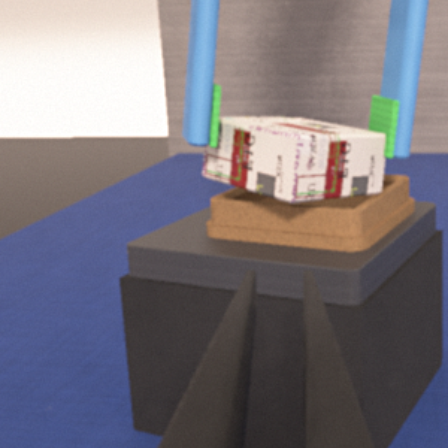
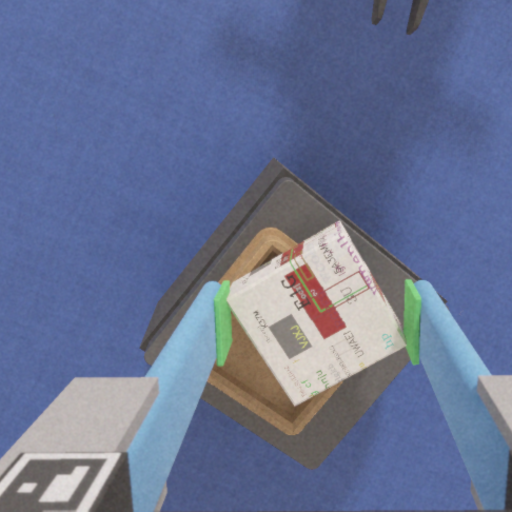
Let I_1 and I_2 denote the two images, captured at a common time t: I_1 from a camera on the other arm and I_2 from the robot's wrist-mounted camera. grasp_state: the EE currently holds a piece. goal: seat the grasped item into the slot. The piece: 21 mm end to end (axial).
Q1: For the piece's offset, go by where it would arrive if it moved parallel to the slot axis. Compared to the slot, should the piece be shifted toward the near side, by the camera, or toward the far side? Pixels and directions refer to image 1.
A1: Toward the far side, 19.3 mm.
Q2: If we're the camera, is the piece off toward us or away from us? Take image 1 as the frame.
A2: toward us
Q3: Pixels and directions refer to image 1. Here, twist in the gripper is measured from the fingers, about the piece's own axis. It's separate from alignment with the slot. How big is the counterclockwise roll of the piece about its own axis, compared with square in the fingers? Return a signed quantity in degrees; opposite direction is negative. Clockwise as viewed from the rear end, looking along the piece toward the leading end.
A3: 30
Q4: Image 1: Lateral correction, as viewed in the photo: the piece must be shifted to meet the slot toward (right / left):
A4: Right
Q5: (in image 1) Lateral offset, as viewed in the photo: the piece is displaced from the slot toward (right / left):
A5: Left
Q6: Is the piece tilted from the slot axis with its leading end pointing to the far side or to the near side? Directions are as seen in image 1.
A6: near side
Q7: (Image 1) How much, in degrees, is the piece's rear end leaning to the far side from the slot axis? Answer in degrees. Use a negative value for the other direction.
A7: 2
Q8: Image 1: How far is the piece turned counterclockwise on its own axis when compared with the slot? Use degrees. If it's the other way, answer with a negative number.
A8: -20
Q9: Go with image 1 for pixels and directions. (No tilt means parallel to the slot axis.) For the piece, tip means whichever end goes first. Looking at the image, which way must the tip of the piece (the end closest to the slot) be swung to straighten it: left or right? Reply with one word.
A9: right
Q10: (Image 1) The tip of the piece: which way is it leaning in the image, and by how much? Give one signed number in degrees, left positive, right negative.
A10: 8°
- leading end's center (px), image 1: [291, 185]
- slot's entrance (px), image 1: [313, 186]
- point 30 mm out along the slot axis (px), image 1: [310, 107]
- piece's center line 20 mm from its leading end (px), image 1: [297, 129]
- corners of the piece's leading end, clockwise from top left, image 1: [206, 177], [292, 172], [377, 193], [291, 202]
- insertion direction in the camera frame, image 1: [0.04, 0.97, 0.23]
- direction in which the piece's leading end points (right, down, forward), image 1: [-0.10, 0.98, 0.19]
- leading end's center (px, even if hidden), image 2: [317, 302]
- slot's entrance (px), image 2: [283, 342]
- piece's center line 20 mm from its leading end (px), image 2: [317, 321]
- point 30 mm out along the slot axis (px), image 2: [290, 377]
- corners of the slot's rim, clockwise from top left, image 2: [272, 251], [374, 329], [292, 426], [188, 355]
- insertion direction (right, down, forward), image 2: [-0.14, -0.22, 0.96]
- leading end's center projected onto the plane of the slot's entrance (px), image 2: [315, 298]
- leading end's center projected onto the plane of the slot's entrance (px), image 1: [292, 199]
